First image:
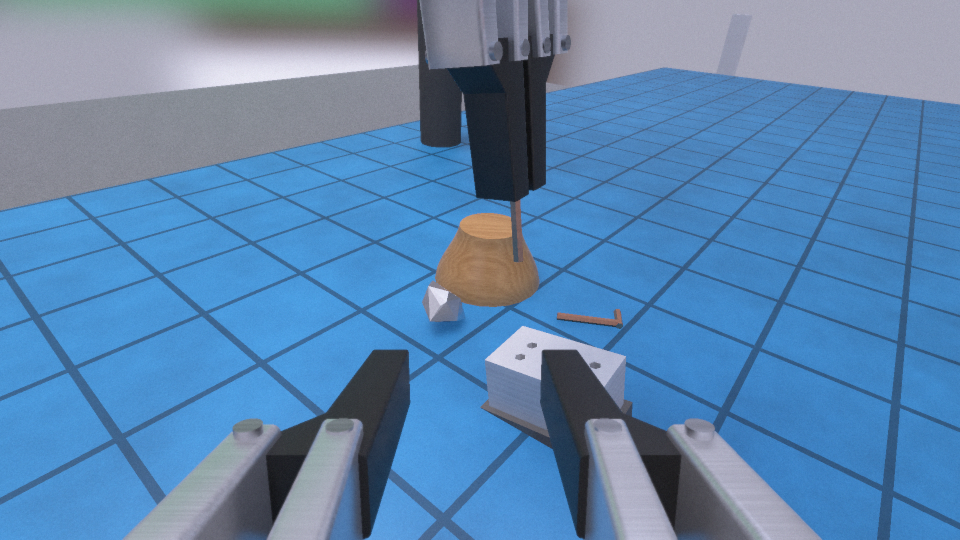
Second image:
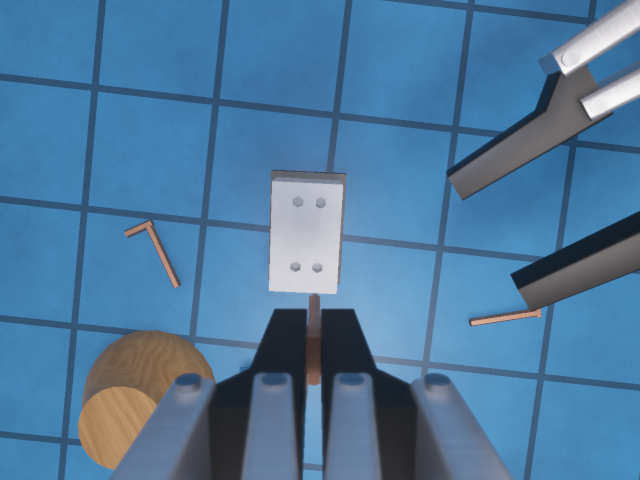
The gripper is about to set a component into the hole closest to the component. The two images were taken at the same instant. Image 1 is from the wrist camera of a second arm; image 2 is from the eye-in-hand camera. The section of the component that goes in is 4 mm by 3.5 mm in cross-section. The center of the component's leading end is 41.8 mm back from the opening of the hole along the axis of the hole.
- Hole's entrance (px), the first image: (520, 356)
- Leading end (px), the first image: (518, 260)
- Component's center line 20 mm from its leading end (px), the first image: (515, 207)
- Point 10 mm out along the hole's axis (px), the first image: (518, 335)
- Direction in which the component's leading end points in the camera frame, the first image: [0.09, 0.90, 0.43]
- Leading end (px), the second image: (314, 299)
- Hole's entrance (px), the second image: (317, 267)
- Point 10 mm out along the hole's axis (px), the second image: (317, 274)
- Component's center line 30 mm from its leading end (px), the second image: (314, 337)
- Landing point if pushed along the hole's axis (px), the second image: (314, 265)
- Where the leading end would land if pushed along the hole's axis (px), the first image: (523, 355)
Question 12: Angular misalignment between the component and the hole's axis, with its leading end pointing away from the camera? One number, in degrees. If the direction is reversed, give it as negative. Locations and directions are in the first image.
0
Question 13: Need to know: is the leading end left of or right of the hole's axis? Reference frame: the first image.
Right
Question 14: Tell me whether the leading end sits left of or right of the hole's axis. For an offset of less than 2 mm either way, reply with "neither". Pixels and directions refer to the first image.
neither
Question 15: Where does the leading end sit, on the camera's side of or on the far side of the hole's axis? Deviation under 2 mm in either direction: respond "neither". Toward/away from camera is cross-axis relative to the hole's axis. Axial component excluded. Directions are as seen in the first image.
neither
